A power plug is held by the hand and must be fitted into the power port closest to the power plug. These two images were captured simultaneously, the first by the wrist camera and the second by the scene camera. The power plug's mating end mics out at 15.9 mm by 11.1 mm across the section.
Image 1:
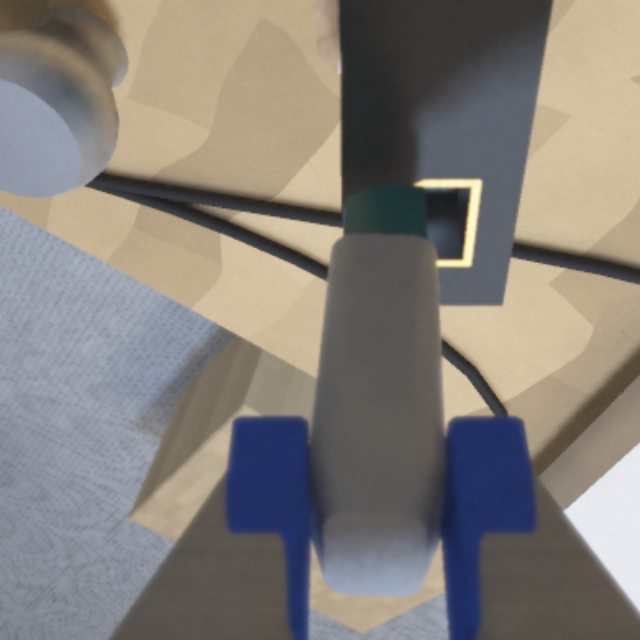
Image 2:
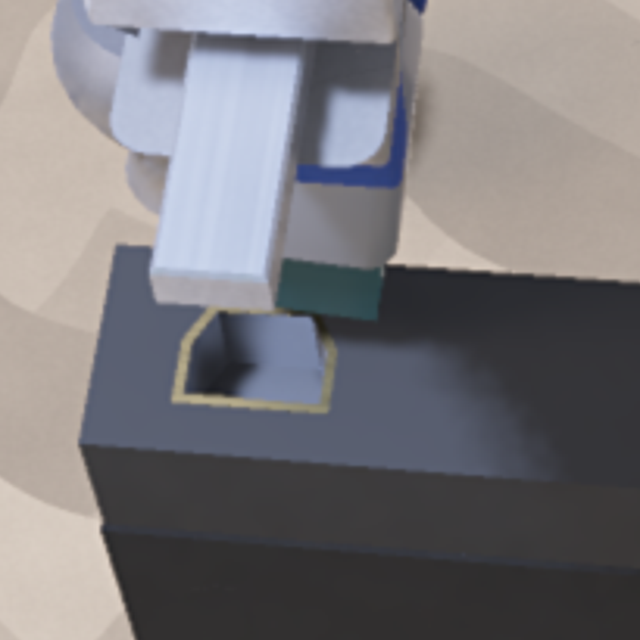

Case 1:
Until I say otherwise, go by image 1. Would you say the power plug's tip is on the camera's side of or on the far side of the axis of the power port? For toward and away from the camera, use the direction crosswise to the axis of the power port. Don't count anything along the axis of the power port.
camera's side
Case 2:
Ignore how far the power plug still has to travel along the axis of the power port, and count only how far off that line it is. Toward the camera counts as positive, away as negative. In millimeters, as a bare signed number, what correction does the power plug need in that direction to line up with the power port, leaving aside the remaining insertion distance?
-7.1
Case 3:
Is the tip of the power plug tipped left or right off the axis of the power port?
right
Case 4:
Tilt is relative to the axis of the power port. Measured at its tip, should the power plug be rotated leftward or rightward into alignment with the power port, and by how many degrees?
Leftward, 2°
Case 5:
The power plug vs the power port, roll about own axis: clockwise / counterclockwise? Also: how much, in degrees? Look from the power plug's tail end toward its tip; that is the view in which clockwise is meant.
0°
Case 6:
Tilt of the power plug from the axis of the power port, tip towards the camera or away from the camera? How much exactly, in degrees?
7° away
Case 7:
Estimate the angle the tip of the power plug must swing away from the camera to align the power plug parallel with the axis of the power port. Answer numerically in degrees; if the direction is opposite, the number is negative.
-7
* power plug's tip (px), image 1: (384, 228)
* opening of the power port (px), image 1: (431, 224)
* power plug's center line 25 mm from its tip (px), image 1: (380, 353)
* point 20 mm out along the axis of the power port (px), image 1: (441, 324)
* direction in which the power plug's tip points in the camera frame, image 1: [0.05, -0.55, 0.84]
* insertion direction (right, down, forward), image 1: [0.00, -0.64, 0.77]
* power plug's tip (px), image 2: (314, 272)
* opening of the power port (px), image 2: (257, 356)
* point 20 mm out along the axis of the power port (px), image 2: (240, 272)
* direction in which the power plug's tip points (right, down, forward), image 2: [-0.04, 0.55, 0.84]
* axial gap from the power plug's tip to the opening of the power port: 7.3 mm
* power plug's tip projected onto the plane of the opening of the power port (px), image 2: (320, 303)
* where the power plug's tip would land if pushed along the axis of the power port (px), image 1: (383, 194)
